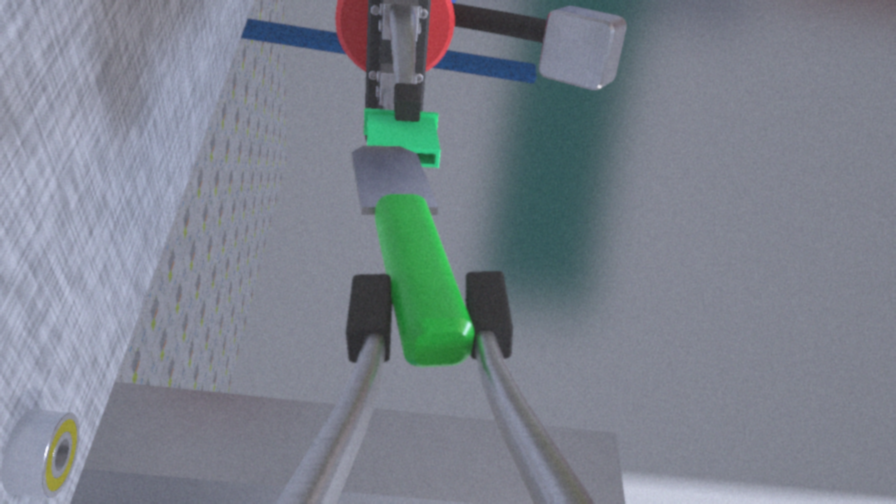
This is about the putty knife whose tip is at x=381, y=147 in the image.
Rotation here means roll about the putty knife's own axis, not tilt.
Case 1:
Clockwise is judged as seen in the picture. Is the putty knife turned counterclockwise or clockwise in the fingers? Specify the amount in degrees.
5.4 degrees clockwise
